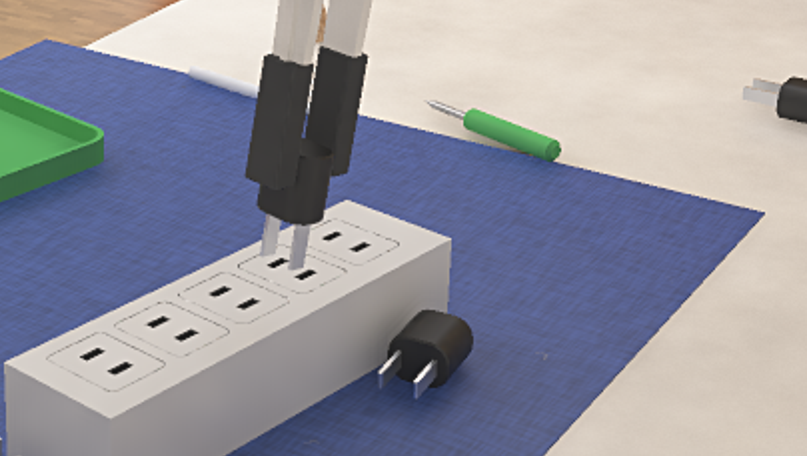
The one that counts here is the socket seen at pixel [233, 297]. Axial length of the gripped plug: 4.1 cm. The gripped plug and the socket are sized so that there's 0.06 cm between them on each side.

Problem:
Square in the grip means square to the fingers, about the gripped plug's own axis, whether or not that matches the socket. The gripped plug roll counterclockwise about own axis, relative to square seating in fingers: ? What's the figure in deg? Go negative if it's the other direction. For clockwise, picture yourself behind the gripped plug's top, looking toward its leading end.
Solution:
-2

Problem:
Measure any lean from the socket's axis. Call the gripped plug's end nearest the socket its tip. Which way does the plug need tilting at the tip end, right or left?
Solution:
Right

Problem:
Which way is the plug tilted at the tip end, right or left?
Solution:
Left

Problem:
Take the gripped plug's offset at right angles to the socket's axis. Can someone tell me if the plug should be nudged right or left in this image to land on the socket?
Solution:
It should be nudged left.

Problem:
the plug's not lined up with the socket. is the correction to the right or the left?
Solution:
to the left

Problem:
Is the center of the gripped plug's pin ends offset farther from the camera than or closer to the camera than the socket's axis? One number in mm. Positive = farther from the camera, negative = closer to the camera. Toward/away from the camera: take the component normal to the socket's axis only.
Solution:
2.6

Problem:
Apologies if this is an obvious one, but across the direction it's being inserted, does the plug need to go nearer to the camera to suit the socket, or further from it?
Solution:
nearer
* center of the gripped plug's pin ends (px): (281, 262)
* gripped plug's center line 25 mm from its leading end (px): (293, 192)
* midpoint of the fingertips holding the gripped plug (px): (296, 175)
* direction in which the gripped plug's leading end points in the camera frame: [-0.13, 0.95, 0.27]
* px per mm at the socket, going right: 3.0

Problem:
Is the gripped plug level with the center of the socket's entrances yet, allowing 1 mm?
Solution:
no
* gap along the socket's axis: 12.2 mm
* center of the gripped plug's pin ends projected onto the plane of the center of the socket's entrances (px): (280, 295)
